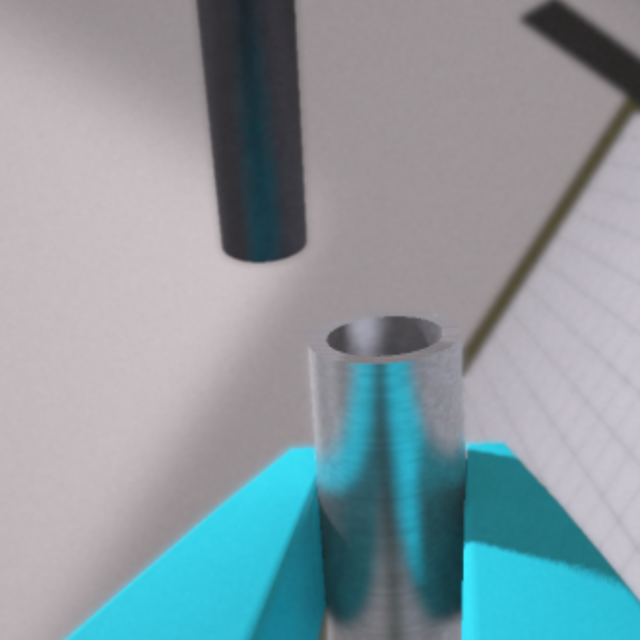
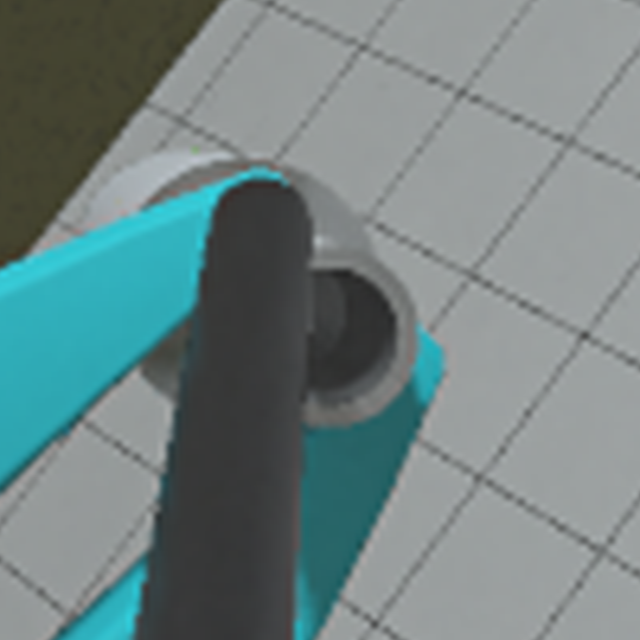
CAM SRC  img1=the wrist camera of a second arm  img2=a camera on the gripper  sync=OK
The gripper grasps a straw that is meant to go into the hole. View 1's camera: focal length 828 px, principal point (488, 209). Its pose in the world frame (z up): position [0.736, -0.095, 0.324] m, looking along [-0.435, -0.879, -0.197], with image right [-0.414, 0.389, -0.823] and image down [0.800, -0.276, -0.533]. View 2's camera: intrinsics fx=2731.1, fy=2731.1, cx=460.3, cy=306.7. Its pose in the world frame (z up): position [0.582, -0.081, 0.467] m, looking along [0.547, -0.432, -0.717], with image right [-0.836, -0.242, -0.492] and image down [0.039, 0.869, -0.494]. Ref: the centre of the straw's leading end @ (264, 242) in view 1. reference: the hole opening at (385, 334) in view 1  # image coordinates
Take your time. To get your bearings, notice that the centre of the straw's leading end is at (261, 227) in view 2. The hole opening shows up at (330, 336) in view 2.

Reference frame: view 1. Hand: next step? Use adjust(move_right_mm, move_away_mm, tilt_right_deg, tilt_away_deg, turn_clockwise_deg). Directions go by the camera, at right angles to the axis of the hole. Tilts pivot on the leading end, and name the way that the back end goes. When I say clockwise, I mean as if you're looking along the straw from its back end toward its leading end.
adjust(11.0, -3.7, -1, 16, 0)
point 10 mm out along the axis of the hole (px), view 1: (380, 235)
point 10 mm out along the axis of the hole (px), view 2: (347, 346)
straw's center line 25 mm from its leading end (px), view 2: (250, 321)
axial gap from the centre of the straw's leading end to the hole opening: 9.3 mm
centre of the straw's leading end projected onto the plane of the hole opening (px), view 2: (248, 223)
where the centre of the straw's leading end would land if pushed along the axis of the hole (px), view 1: (271, 332)

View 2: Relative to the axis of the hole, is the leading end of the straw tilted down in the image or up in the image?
up

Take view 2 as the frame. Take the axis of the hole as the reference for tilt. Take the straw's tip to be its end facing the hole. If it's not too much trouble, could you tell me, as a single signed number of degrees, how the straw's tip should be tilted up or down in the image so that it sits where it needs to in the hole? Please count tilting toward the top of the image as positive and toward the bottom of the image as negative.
-13°
